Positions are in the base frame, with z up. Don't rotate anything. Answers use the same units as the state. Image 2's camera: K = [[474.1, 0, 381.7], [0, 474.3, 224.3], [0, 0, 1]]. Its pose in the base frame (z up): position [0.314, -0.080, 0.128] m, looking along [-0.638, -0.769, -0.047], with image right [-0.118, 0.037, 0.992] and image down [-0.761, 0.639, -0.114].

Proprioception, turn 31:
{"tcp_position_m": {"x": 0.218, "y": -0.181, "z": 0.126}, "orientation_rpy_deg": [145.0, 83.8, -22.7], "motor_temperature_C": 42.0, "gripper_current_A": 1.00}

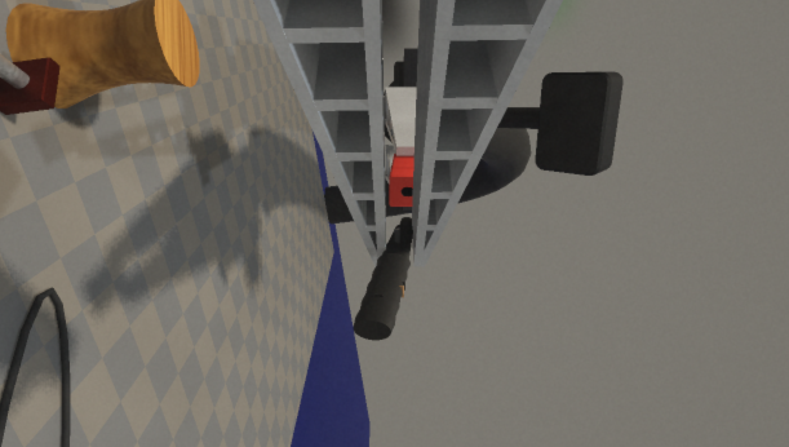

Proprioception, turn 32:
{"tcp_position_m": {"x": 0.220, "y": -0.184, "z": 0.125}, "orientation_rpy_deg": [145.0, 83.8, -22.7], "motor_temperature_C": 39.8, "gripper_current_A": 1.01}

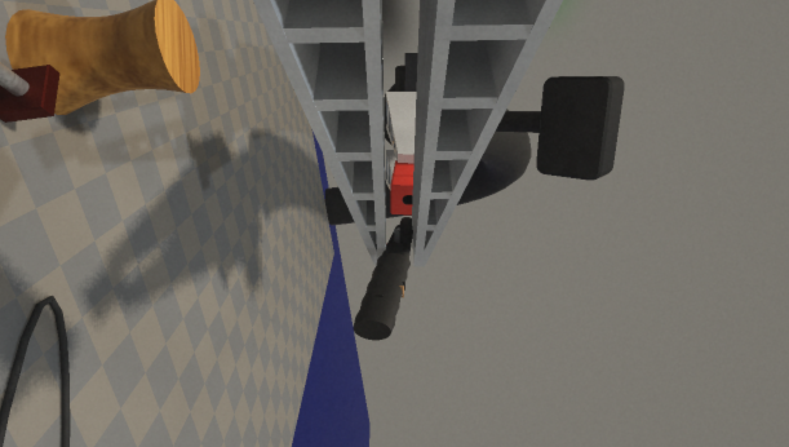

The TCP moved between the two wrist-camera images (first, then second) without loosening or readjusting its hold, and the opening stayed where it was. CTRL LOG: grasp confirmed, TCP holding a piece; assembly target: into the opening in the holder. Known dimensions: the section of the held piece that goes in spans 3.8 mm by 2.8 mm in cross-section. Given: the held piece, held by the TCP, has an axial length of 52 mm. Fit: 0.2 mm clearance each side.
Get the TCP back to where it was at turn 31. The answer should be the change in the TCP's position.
{"x": -0.002, "y": 0.003, "z": 0.001}

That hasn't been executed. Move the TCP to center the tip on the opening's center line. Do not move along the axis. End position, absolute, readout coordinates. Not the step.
{"x": 0.223, "y": -0.185, "z": 0.126}

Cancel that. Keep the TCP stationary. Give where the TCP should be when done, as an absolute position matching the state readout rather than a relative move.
{"x": 0.220, "y": -0.184, "z": 0.125}
